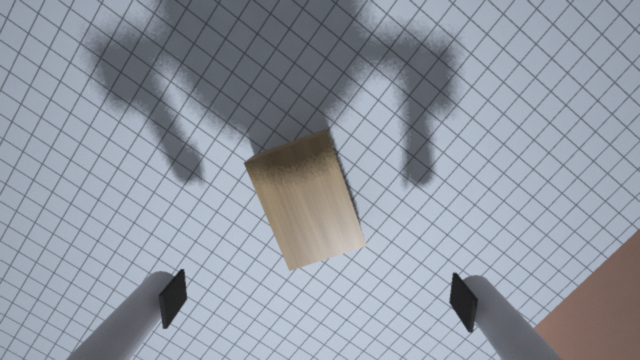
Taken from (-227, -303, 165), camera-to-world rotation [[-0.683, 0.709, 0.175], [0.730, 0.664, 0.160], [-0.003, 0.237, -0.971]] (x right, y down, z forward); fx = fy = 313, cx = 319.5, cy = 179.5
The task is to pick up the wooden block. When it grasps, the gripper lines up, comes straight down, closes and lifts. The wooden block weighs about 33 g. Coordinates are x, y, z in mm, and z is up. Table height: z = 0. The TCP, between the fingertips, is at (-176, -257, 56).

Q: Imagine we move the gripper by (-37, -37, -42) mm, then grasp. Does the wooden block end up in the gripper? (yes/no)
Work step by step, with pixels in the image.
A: Open fingertips: (208, 138) and (423, 140)
Their height above the table: 14 mm
Way in: clear.
The fingers overlap it by 10 mm from their tips.
They meet a corner or a slope.
That's too steep for friction to hold.
Answer: no
